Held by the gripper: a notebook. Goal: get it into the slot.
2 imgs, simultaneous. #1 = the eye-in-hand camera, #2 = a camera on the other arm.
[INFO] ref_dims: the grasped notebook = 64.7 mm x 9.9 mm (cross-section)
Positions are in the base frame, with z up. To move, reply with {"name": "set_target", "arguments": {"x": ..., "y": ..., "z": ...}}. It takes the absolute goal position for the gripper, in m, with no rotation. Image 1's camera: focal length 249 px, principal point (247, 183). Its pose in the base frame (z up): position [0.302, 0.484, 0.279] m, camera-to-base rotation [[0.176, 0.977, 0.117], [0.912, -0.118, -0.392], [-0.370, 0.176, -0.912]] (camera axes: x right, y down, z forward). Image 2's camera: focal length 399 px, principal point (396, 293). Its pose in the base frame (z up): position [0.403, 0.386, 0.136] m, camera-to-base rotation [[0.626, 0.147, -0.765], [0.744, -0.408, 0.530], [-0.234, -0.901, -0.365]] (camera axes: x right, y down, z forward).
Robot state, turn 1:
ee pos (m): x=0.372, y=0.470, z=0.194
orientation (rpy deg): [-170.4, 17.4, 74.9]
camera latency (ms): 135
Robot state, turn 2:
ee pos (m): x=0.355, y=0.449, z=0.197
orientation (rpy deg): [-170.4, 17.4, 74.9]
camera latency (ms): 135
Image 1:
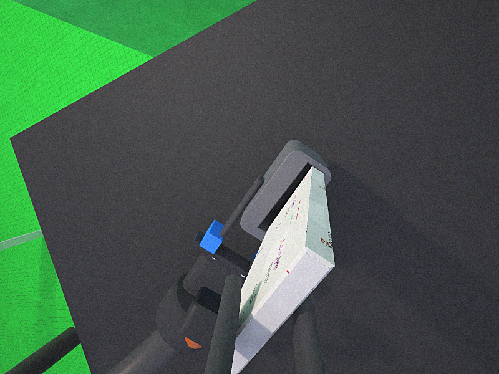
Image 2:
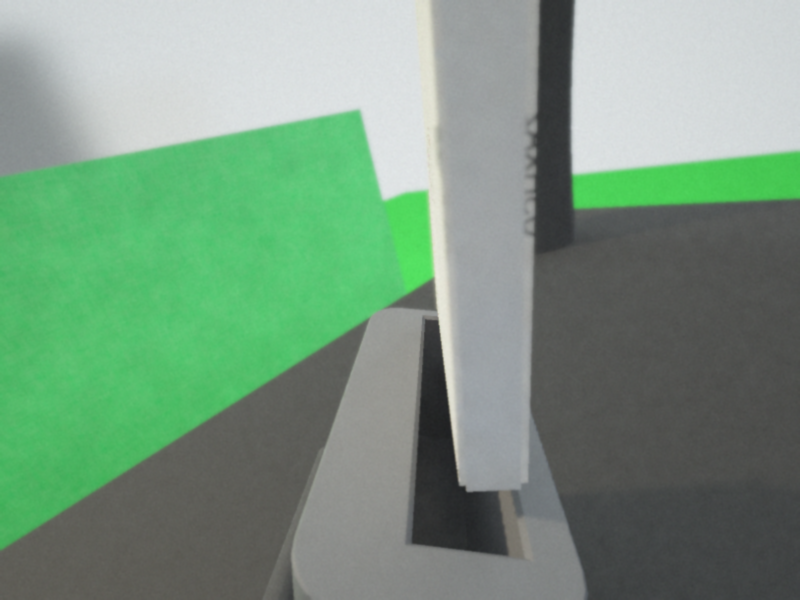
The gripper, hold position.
{"name": "set_target", "arguments": {"x": 0.355, "y": 0.449, "z": 0.197}}
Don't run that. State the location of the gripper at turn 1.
x=0.372, y=0.470, z=0.194
